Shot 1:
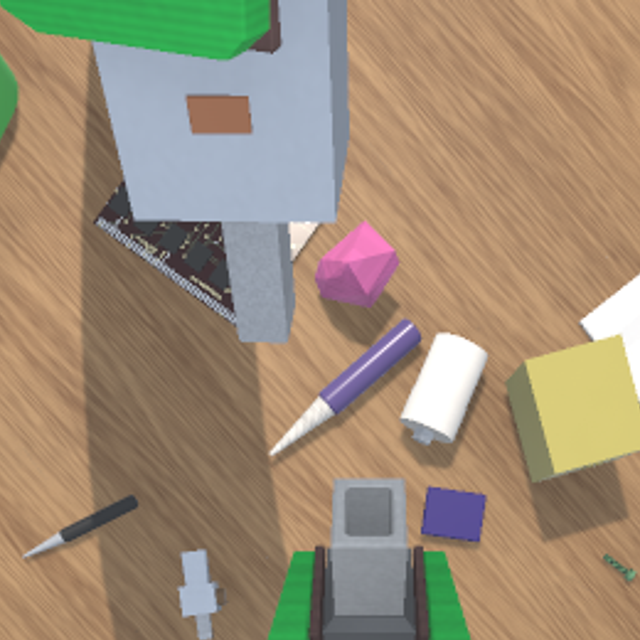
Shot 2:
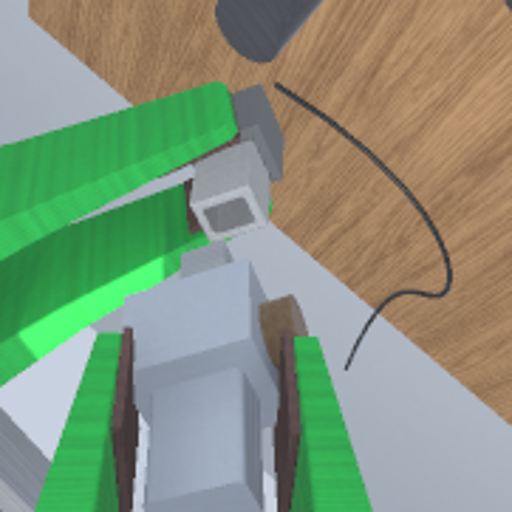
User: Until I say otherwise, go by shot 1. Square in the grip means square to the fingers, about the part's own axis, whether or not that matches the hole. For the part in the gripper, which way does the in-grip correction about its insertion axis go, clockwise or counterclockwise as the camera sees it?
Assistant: clockwise

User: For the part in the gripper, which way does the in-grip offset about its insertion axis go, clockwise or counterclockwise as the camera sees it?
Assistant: counterclockwise

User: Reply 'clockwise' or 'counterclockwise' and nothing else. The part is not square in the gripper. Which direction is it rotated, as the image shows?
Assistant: counterclockwise

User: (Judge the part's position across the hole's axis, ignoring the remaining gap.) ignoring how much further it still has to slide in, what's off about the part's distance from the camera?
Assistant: it's too far

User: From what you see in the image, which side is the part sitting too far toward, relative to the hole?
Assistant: The left

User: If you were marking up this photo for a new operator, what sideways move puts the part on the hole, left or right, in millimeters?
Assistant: Right, 9 mm

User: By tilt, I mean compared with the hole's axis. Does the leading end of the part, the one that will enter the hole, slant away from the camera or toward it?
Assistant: toward
